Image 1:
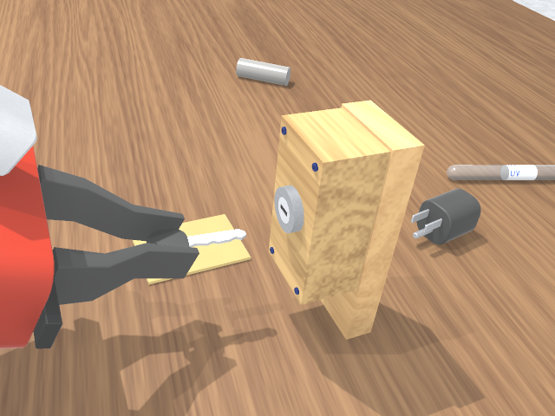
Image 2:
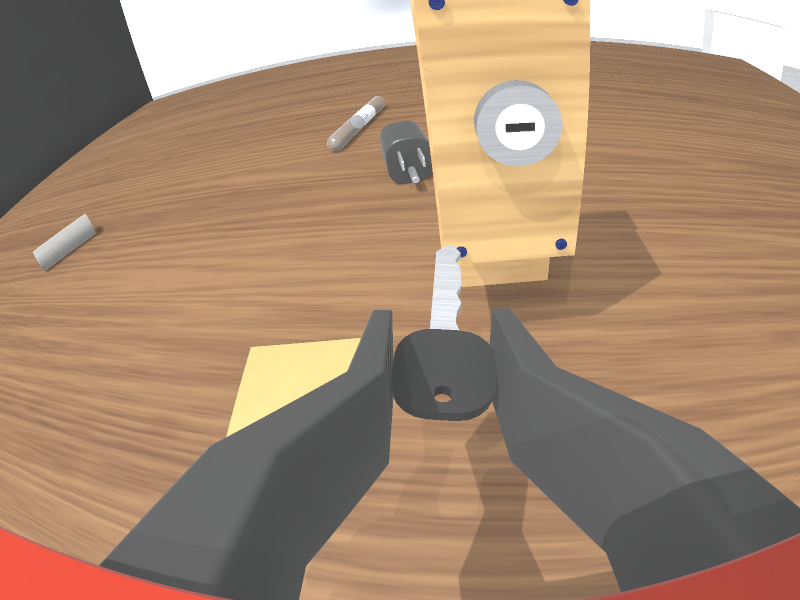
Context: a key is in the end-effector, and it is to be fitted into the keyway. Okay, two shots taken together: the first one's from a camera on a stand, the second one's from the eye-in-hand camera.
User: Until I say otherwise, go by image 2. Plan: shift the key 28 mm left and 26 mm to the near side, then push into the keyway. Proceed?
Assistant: No. That move goes the wrong way. Tilt the key's rear end 5° right, pivoting on its tip. Twist it 7° counterclockwise, as seen from its rear end. Shift the key 28 mm right and 26 mm to the near side. Then slide it straight in.
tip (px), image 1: x=245, y=234
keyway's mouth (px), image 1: x=283, y=210
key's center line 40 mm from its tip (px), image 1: x=173, y=245
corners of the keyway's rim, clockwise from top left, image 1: x=280, y=203, x=287, y=212, x=286, y=216, x=280, y=207
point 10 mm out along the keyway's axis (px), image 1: x=265, y=213
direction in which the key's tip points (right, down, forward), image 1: [0.95, -0.14, 0.29]
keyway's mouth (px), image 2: x=520, y=127
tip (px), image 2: x=450, y=248
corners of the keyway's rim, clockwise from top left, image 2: x=505, y=123, x=534, y=122, x=534, y=131, x=505, y=132
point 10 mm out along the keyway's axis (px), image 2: x=528, y=141
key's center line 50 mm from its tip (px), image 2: x=442, y=400
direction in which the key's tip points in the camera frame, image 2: [0.11, -0.69, 0.71]
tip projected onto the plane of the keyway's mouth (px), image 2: x=447, y=227
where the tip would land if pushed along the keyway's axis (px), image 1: x=263, y=230
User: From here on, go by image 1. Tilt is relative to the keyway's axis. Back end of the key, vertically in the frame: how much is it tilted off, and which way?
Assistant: 3°, up
